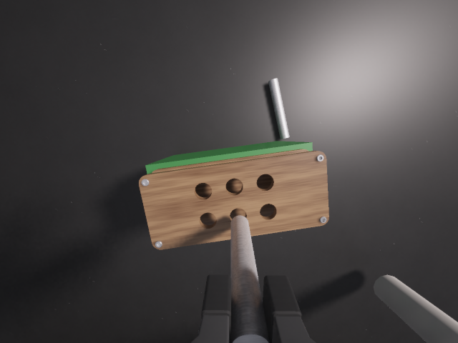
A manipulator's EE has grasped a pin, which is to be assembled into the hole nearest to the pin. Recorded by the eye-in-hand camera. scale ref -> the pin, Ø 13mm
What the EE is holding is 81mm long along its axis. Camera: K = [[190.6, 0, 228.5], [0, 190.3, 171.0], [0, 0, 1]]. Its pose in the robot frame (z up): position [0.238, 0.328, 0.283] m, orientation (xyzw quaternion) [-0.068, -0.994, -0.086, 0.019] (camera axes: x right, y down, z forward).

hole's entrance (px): [238, 216]
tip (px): [239, 223]
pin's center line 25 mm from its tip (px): [241, 244]
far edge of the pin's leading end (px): [241, 231]
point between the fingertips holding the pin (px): [246, 296]
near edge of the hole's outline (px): [236, 208]
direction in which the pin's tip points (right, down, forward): [0.01, -0.24, 0.97]
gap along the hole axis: 11.3 mm
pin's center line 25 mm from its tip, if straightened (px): [243, 241]
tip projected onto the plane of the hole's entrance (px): [238, 217]

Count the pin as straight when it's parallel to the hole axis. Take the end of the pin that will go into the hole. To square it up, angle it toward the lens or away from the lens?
Away from the lens

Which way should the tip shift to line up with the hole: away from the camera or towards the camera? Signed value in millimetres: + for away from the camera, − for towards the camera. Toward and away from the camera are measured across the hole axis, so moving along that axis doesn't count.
-0.8

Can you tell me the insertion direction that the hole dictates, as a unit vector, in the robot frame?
[0.00, 0.00, -1.00]

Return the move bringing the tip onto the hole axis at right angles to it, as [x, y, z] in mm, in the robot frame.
[-0.2, -0.8, 0.0]

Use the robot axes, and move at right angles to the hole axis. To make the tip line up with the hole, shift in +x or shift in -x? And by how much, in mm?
0.2 mm -x

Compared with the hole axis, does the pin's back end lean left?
yes

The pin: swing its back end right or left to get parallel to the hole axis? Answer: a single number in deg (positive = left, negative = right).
-4

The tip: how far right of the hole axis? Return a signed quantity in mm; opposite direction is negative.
-0.3

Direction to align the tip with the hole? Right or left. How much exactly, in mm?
0.3 mm right
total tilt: 6°
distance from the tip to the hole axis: 0.8 mm
